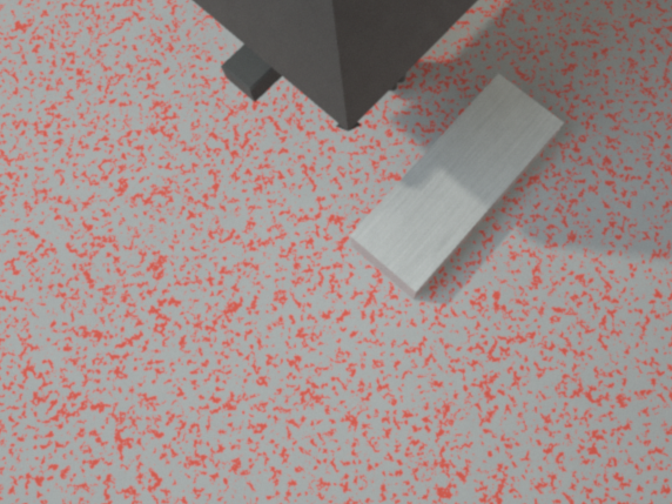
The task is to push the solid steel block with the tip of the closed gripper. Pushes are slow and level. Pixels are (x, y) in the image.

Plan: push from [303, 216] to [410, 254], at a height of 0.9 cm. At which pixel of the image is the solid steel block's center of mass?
[456, 185]

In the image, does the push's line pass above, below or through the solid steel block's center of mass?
Below it

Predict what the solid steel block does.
It slides, and turns counterclockwise by about 30° (seen from above).
